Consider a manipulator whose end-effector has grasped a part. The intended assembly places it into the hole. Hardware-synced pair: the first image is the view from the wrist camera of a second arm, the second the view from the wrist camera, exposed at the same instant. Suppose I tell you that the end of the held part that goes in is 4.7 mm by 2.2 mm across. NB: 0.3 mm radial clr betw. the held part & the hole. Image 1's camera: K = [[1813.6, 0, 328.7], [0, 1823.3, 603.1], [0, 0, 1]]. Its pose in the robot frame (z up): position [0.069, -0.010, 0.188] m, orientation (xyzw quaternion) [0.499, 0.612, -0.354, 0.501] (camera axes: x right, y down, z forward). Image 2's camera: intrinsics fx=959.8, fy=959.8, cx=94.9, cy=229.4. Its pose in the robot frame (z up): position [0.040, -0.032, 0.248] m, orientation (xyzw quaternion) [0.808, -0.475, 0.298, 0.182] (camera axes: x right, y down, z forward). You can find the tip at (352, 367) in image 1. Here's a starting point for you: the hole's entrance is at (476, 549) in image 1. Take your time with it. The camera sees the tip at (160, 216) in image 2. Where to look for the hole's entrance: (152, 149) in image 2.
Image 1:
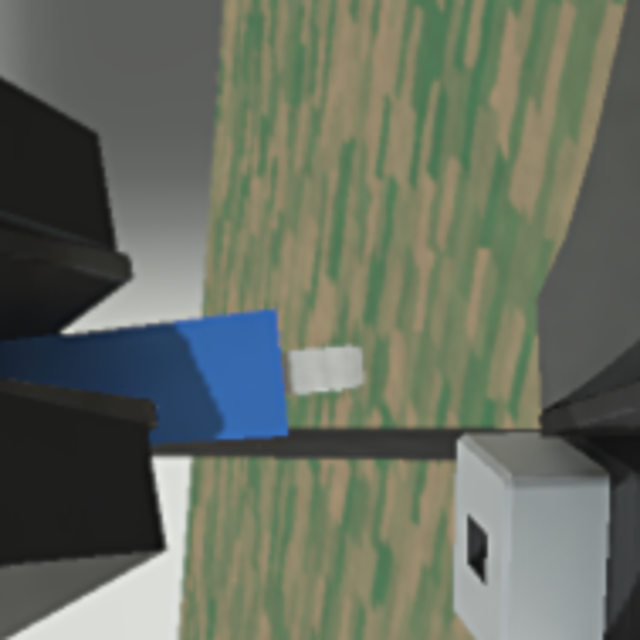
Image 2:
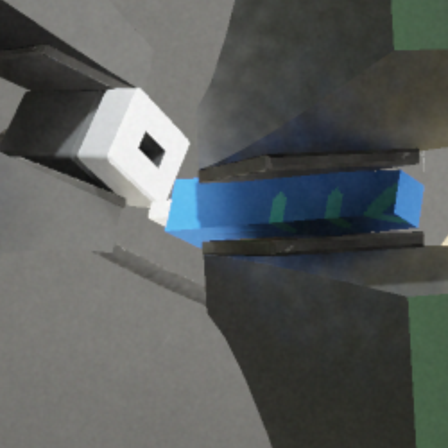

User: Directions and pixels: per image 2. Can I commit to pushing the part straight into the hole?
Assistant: Not yet. Swing the part's back end 7° toward the bottom of the picture and 6° away from the viewer, pivoting on its tip. Twist it 10° clockwise, as seen from its back end. Shift the part 8.8 mm toward the top of the picture and 6.9 mm away from the viewer. Then guide it straight in.
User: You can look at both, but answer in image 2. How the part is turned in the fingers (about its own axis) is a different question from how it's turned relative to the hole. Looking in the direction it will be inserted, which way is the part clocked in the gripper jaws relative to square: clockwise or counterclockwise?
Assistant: Clockwise
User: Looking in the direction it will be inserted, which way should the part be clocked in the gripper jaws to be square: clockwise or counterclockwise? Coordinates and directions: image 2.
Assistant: Counterclockwise
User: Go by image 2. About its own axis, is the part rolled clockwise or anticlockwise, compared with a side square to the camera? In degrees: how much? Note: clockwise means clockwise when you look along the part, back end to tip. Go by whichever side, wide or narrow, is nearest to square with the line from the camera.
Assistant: 22° clockwise
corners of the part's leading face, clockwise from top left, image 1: (341, 352), (361, 348), (364, 383), (344, 386)
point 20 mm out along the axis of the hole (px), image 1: (135, 557)
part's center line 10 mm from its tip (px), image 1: (177, 383)
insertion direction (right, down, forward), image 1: [0.99, -0.03, 0.12]
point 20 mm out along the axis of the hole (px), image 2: (276, 153)
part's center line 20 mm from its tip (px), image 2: (286, 207)
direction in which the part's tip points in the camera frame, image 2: [-0.66, 0.04, 0.75]
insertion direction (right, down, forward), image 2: [-0.73, -0.08, 0.68]
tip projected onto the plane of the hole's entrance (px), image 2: (115, 212)
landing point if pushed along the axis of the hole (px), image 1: (488, 365)
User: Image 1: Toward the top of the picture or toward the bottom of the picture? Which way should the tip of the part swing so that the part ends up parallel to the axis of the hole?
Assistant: down
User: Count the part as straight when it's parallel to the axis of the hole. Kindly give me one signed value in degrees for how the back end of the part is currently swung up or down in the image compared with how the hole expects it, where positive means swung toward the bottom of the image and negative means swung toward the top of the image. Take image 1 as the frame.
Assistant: +5°
